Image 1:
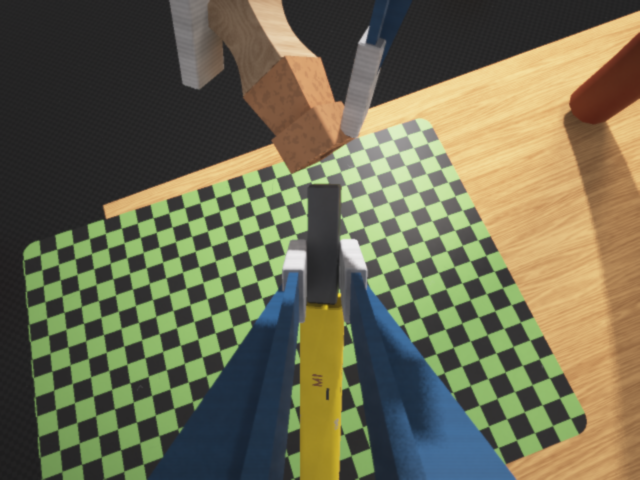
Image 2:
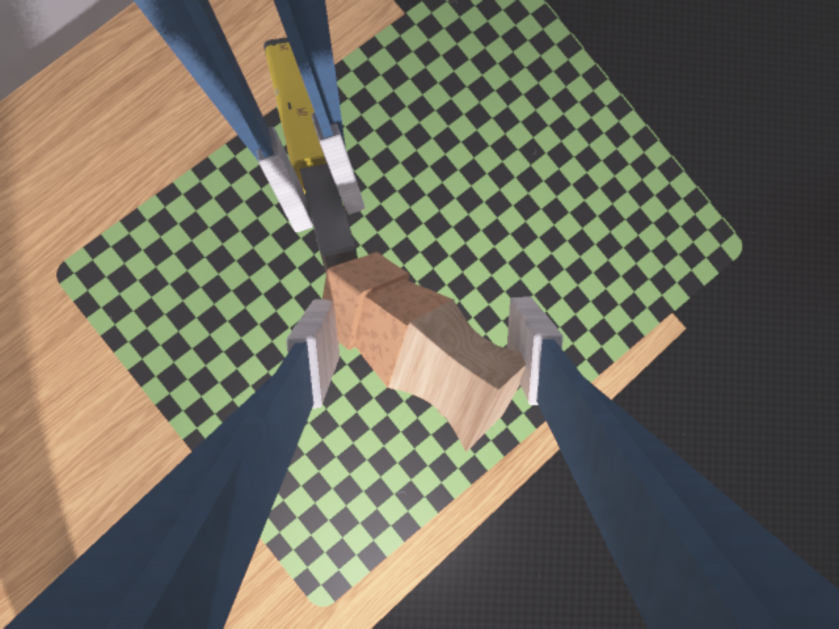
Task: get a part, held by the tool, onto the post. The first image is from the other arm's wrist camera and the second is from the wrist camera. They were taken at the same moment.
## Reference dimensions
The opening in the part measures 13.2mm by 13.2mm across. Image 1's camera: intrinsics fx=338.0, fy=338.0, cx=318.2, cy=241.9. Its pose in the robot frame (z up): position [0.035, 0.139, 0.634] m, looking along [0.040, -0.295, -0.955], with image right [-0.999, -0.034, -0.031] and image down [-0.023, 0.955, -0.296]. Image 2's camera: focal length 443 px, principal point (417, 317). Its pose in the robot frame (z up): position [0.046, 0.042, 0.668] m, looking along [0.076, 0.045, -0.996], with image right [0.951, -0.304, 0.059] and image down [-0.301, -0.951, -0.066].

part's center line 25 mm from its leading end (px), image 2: (401, 328)
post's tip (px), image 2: (341, 263)
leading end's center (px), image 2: (348, 288)
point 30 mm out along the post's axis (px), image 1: (326, 105)
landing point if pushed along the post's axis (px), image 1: (325, 184)

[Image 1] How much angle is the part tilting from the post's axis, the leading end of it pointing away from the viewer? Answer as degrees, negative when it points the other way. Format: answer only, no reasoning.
-3

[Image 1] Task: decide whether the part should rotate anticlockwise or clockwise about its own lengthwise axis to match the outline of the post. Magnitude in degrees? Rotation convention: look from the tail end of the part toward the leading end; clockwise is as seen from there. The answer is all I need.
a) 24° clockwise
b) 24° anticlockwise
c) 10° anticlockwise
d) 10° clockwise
b

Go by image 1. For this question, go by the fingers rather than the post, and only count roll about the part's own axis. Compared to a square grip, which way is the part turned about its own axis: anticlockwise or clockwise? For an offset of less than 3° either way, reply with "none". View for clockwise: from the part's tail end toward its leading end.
clockwise
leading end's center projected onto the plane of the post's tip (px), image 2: (341, 263)
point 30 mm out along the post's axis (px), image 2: (360, 331)

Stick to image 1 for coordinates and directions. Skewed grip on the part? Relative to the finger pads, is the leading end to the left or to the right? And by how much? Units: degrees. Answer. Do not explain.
47° right
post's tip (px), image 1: (325, 184)
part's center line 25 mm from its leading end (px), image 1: (293, 97)
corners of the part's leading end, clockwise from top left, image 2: (326, 268), (378, 250), (365, 304), (316, 326)

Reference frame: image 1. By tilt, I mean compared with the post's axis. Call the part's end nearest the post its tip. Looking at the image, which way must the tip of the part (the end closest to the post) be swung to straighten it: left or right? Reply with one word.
left
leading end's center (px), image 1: (325, 154)

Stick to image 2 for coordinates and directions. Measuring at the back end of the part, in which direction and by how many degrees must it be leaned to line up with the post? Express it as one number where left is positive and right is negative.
+31°
